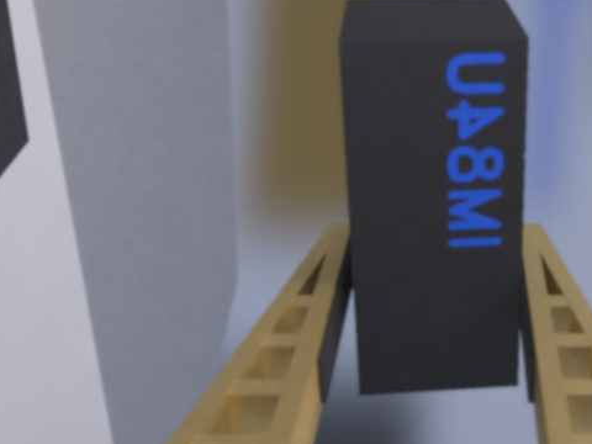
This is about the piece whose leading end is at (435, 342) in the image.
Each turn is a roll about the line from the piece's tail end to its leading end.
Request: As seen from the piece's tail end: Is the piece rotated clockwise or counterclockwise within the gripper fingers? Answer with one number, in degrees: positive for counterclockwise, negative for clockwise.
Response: 5

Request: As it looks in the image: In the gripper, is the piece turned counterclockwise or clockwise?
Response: counterclockwise

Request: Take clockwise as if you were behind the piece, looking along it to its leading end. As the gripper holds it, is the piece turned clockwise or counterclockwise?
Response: counterclockwise

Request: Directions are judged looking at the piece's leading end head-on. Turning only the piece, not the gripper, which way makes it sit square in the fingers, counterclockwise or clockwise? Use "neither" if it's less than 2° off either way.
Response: counterclockwise
